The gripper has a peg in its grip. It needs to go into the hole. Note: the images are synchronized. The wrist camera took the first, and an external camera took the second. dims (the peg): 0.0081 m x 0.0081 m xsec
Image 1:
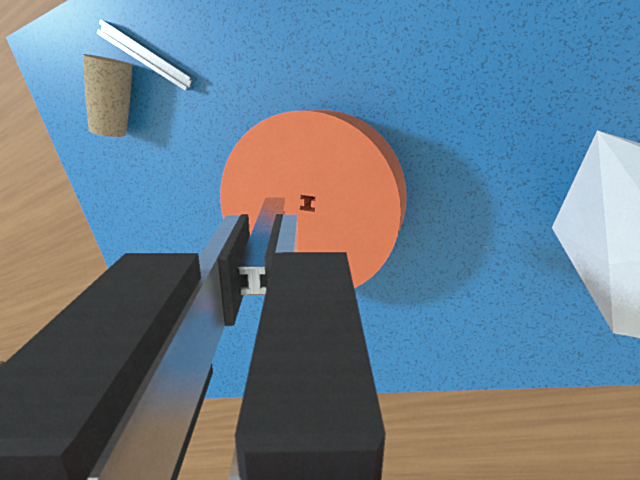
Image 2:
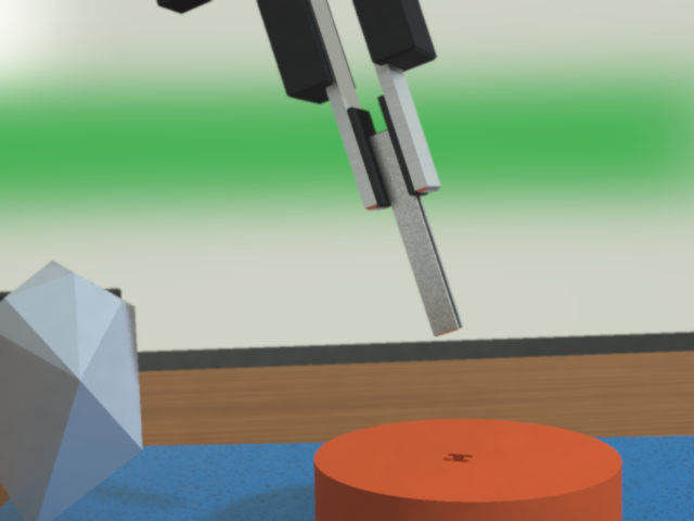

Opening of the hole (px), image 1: (307, 203)
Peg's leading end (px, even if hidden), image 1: (275, 206)
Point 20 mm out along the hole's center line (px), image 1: (294, 213)
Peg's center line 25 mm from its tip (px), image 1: (269, 226)
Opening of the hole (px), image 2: (457, 457)
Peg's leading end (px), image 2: (448, 332)
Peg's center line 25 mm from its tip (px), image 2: (424, 256)
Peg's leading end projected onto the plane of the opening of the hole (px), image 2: (450, 465)
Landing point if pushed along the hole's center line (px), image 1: (308, 186)
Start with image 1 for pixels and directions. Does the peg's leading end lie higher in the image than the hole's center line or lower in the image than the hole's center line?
Higher
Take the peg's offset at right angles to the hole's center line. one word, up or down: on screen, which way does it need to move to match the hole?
down
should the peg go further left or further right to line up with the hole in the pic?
further left
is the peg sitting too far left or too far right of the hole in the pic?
too far right
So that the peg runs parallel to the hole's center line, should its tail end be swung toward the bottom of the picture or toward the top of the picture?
Up
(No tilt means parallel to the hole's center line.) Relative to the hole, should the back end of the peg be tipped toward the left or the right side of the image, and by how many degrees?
Toward the left side, 18 degrees
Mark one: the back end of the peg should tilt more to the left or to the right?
left
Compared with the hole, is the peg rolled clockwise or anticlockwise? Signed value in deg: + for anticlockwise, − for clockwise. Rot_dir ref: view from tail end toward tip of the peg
3
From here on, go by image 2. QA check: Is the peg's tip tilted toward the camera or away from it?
The tip is tilted 6° toward the camera.
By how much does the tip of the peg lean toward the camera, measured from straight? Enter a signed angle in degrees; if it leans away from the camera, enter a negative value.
6°
